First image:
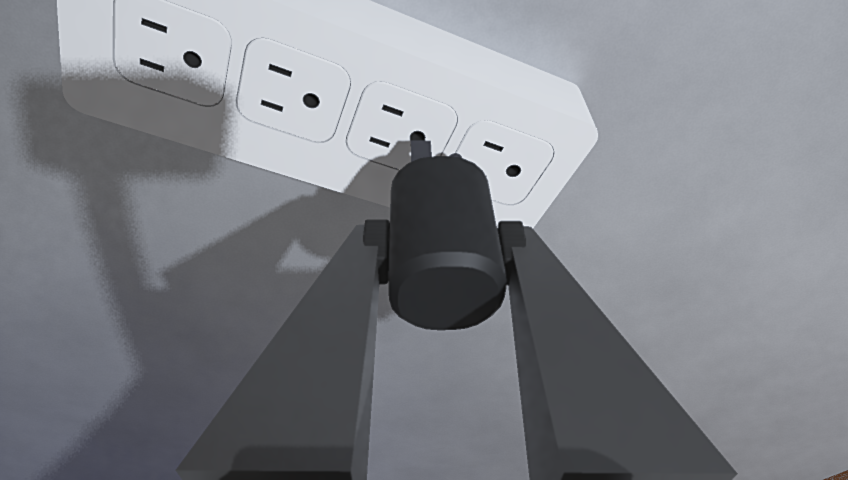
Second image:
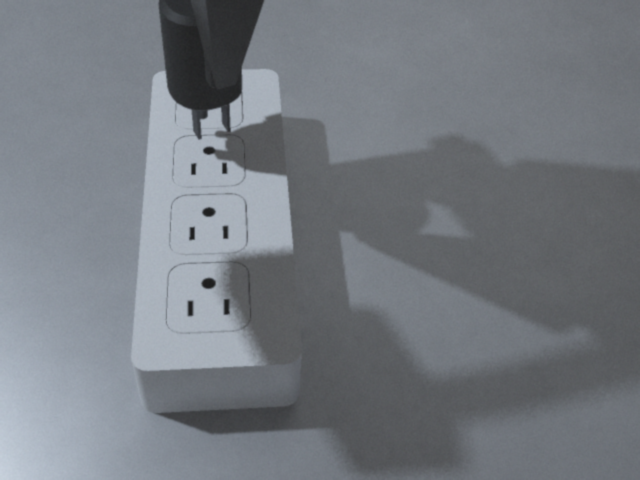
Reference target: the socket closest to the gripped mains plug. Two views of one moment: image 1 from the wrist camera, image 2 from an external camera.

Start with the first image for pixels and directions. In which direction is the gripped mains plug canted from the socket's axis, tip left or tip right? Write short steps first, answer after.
Tip at (436, 158)
50 mm back along its center line: (445, 274)
If it were straight, that would be at (439, 272)
The difference has a component of 6.4 px right
At about 3.94 px/mm, that's 6.4 / 3.94 = 1.6 mm
Its rear end leans asin(1.6 / 50) = 2° that way, so its tip points left
Answer: left
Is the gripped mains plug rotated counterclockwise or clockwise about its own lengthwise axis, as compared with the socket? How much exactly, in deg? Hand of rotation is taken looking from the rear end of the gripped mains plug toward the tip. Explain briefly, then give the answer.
Across its tip, its midline runs from (411, 158) to (462, 158)
Matched to the socket, that would run from (412, 150) to (459, 165)
So it's rolled about 21° counterclockwise
Answer: counterclockwise, 21 deg
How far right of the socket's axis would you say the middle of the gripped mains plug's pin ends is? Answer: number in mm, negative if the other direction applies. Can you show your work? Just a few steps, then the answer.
Tip at (436, 158), socket at (400, 131)
Gap along the axis ≈ 8.5 mm
Pushed straight in, it lands at (436, 143)
Its miss has a component of 35.6 px right
Scale that way ≈ 3.04 px/mm
Offset = 35.6 / 3.04 = 11.7 mm
Answer: 11.7
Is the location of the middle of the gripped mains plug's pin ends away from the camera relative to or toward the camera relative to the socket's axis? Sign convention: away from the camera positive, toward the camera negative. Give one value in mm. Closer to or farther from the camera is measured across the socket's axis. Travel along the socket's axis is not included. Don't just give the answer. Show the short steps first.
The first image: tip at (436, 158), socket at (400, 131)
The second image: tip at (207, 124), socket at (209, 160)
Let g be the gap along the axis, d the offset away from the first image's camera, and s the offset to the right in the first image
s ≈ 11.7 mm
In the first image it looks 7.5 mm out along the axis: 0.53 g + 0.84 d - 0.05 s = 7.5
In the second image it looks 14.7 mm out along the axis: 0.74 g + 0.21 d + 0.65 s = 14.7
Solving: g = 8.4 mm, d = 4.4 mm
Answer: 4.4
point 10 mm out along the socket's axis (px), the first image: (399, 149)
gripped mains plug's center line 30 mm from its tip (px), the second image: (203, 64)
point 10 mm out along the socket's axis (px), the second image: (207, 141)
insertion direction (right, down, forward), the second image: [-0.04, 0.66, 0.75]
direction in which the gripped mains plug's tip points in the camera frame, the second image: [-0.04, 0.69, 0.72]
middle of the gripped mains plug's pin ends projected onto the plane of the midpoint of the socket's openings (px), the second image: (208, 140)
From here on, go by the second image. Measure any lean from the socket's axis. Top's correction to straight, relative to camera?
2° toward the camera.
